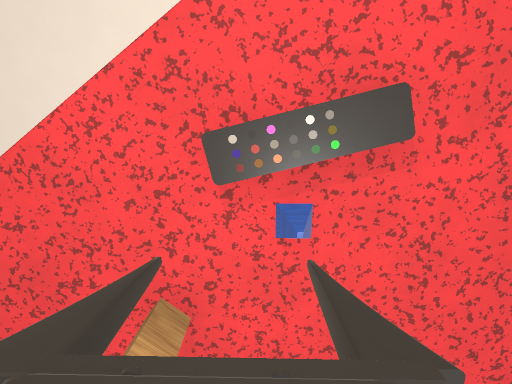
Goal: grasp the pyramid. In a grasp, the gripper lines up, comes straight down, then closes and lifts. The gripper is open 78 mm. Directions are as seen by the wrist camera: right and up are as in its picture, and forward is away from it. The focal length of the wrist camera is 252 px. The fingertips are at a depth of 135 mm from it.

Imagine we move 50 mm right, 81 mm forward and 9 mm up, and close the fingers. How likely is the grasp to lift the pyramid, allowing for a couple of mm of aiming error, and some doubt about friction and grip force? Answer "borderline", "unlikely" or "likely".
likely

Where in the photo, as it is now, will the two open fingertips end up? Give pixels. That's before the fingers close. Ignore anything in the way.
[255, 224] and [346, 226]

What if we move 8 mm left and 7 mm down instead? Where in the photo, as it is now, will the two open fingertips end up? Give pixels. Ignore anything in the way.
[147, 273] and [293, 275]

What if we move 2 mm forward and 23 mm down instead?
[163, 300] and [306, 303]
